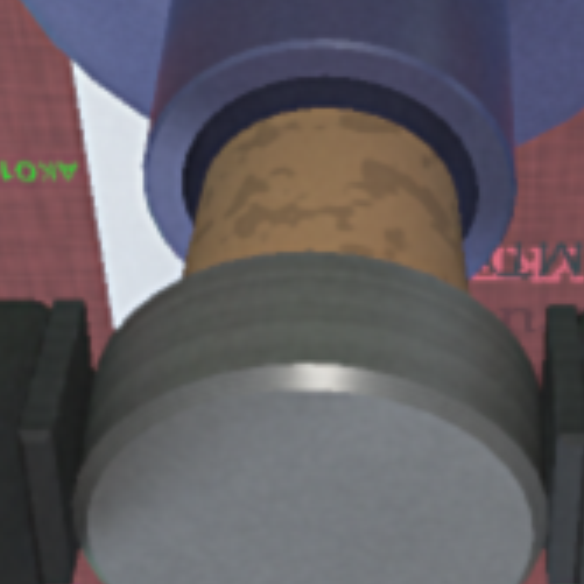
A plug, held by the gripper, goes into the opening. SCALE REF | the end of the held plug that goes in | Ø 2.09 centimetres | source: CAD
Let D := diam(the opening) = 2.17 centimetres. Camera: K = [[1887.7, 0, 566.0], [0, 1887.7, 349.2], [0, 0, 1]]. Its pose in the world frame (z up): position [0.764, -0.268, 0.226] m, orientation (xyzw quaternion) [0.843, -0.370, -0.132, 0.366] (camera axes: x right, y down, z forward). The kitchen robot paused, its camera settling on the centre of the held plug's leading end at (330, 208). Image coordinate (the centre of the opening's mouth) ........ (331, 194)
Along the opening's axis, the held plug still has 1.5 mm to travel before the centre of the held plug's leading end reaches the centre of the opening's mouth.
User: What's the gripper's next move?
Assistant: It's lined up and straight, so guide it straight in.
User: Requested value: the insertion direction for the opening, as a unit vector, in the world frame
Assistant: [0.00, 0.00, -1.00]
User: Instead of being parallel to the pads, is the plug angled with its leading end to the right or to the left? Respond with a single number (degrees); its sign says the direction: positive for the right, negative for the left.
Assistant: 0
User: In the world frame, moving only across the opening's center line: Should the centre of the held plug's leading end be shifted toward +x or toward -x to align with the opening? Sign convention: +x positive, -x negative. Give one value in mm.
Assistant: +0.1
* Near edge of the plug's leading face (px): (336, 109)
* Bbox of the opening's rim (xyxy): [181, 76, 478, 299]
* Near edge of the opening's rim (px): (338, 76)
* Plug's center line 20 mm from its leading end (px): (319, 410)
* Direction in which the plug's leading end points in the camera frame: [-0.05, -0.72, 0.70]
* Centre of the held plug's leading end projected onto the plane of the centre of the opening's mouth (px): (331, 195)
